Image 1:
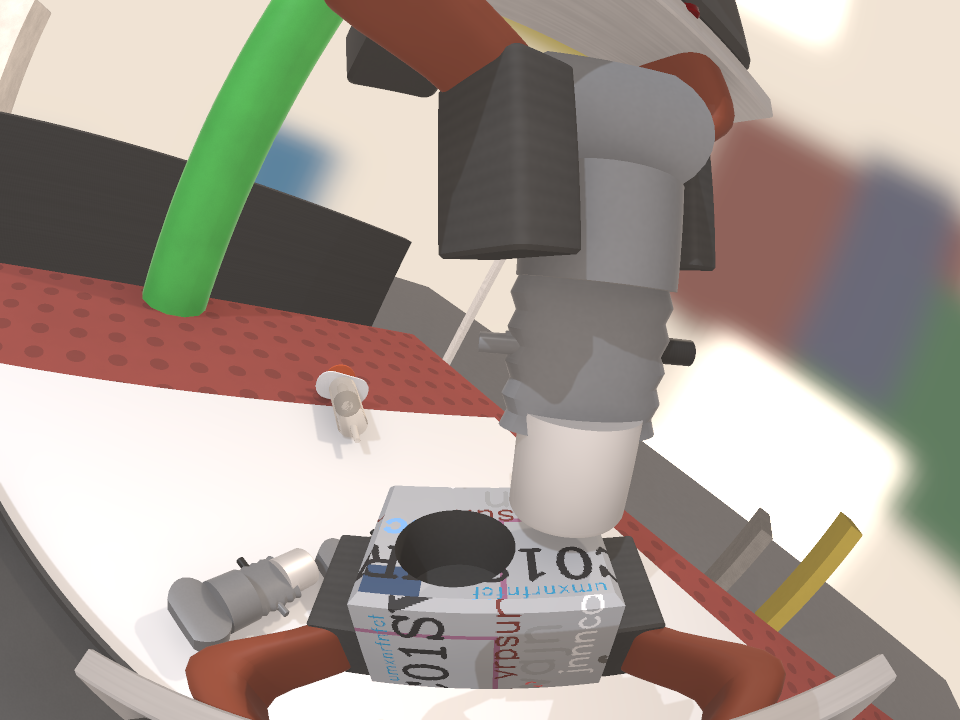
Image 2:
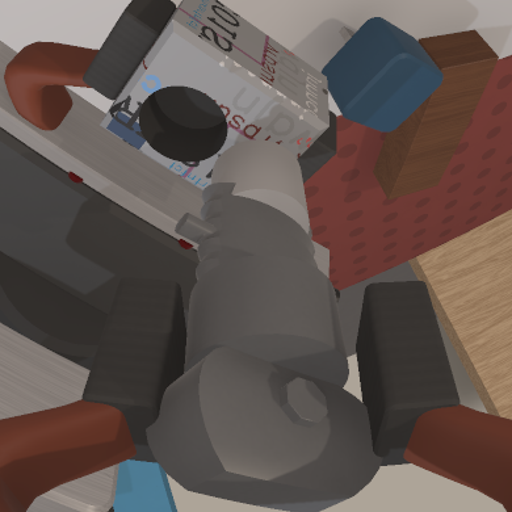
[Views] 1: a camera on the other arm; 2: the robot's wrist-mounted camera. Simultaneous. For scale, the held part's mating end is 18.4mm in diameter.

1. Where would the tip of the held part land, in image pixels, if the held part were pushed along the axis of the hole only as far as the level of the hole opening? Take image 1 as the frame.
[562, 531]

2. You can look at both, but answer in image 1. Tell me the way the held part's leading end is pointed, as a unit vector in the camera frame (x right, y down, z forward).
[-0.08, 0.98, 0.19]

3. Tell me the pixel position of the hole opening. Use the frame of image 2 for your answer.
[182, 125]

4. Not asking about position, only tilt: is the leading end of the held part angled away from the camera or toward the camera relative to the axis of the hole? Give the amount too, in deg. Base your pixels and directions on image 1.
5.2 deg toward

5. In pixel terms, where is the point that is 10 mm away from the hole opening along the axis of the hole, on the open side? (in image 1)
[452, 493]

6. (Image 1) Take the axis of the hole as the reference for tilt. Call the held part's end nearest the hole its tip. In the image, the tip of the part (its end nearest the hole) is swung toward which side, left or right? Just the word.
left

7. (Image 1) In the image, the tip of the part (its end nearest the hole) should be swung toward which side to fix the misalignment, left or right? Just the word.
right

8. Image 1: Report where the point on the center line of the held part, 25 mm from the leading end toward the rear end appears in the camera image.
[589, 352]

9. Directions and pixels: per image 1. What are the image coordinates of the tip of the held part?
[565, 507]

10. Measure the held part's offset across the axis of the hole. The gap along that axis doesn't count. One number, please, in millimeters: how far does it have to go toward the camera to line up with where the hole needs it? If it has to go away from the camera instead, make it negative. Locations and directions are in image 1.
+4.2 mm

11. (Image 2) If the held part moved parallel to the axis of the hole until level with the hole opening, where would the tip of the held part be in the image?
[258, 160]

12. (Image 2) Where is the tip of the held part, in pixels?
[256, 174]

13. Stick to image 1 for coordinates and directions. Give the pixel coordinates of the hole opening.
[455, 544]

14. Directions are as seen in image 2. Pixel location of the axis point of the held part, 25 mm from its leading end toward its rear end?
[260, 261]

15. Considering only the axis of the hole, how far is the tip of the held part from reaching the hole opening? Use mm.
5.1 mm

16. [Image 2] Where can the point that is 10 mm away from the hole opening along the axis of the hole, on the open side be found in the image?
[172, 153]
